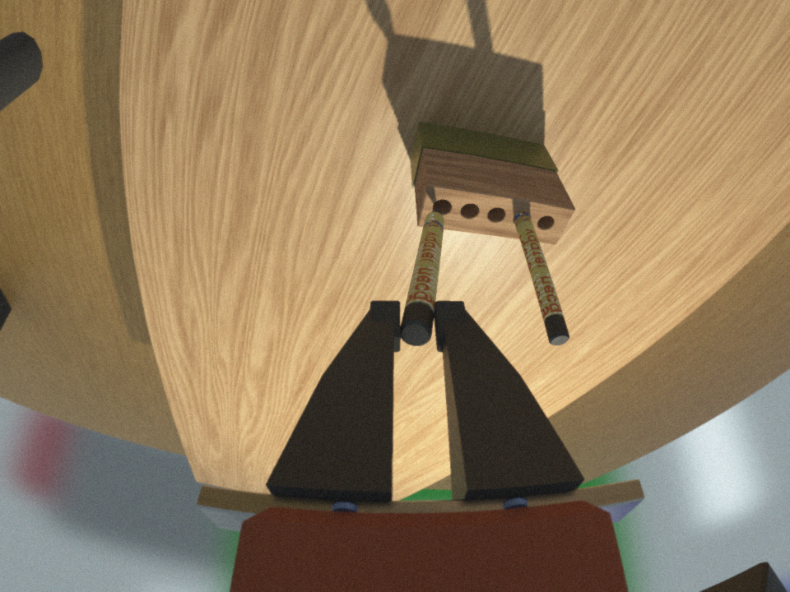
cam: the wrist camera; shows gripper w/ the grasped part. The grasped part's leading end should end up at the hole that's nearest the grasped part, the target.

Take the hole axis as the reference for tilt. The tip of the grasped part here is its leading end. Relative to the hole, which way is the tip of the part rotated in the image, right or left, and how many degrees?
Right, 5 degrees
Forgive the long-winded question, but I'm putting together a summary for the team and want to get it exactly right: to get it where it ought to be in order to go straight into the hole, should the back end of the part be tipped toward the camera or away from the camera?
Away
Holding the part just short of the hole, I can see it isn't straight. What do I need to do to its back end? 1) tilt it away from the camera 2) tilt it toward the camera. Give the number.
1
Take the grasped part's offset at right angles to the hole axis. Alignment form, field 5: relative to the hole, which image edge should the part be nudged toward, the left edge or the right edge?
Right edge
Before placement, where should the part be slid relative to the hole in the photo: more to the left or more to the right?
It should be slid more to the right.
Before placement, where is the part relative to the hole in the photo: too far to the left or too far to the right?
It's too far to the left.
